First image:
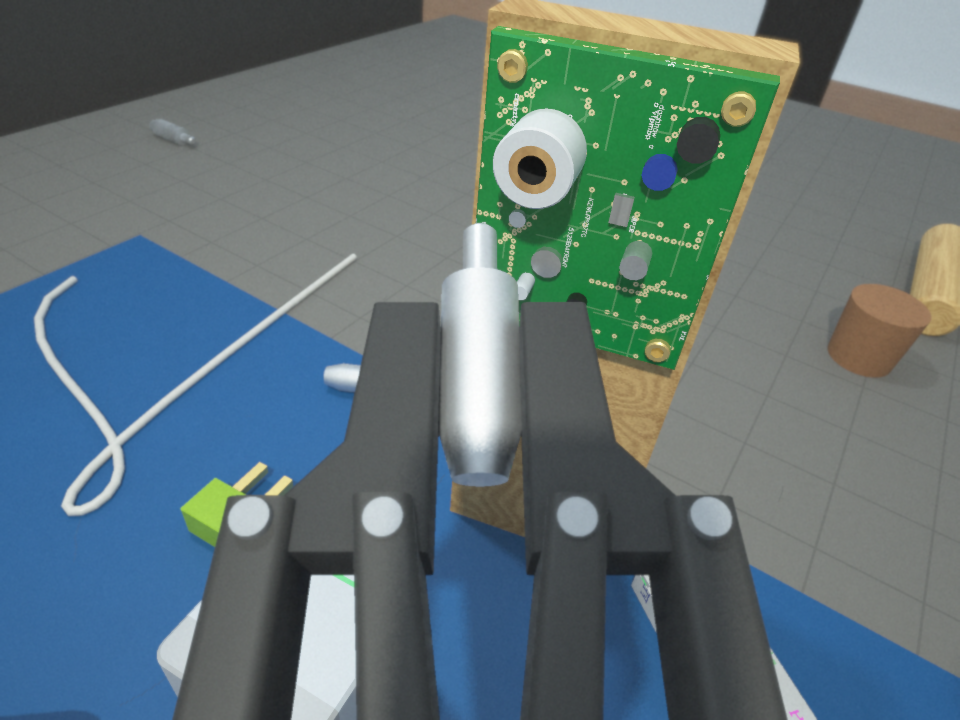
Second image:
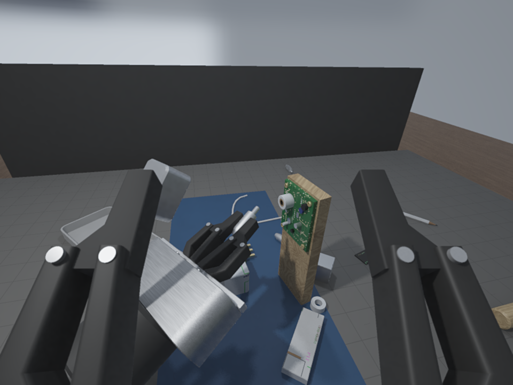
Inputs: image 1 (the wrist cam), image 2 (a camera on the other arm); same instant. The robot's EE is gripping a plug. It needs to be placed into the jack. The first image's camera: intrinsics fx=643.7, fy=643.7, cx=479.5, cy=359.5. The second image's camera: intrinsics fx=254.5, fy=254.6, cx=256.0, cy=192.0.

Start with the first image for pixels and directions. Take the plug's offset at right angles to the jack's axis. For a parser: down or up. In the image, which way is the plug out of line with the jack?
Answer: up

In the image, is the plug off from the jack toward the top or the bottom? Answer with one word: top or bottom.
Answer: top

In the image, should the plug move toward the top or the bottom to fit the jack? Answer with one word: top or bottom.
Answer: bottom

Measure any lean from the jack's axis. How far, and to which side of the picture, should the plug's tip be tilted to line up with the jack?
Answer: 18° to the right

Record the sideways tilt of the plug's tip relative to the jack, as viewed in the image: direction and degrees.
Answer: Left, 18°

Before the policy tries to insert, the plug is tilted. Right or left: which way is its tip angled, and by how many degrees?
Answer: Left, 18 degrees

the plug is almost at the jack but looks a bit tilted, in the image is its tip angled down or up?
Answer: its tip is angled up.
